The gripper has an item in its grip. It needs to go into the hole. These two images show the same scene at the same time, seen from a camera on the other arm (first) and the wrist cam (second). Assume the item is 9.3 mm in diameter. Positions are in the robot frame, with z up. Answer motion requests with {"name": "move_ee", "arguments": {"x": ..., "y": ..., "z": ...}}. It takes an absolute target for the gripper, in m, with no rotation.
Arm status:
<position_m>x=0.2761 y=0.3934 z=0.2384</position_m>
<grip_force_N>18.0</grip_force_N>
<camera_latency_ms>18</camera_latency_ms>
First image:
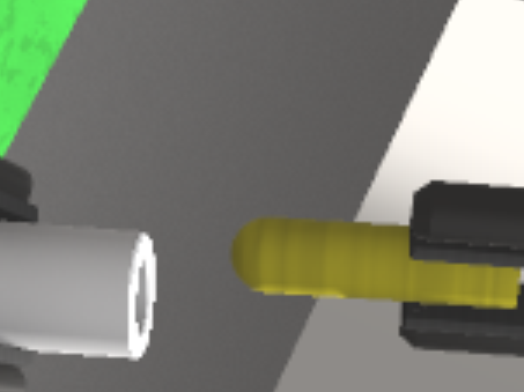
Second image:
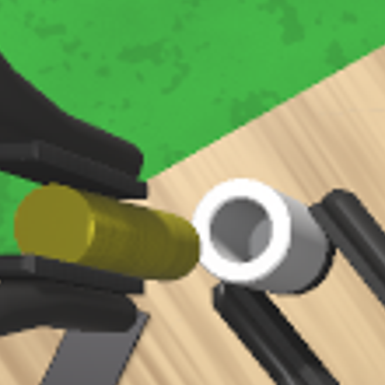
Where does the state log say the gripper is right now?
x=0.2761 y=0.3934 z=0.2384

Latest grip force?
18.0 N
